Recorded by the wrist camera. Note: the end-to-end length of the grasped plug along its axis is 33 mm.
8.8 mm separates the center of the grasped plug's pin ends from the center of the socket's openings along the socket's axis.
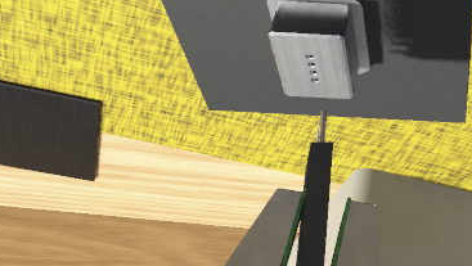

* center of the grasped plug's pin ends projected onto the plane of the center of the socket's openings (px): (332, 77)
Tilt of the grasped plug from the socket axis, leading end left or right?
left
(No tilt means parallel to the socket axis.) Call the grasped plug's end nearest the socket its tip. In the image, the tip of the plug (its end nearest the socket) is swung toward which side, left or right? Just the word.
left
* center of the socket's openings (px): (312, 68)
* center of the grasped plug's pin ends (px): (321, 121)
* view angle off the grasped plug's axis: 64 deg
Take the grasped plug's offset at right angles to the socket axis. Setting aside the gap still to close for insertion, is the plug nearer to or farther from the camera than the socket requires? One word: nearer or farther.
farther
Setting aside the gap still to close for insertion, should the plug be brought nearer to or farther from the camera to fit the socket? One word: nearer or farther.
nearer
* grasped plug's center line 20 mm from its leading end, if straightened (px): (293, 241)
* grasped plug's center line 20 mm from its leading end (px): (311, 243)
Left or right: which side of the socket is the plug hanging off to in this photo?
right
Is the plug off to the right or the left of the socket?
It's off to the right.
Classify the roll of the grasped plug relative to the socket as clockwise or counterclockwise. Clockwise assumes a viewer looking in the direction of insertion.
clockwise
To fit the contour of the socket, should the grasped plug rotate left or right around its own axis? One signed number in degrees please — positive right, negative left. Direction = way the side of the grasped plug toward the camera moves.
-12
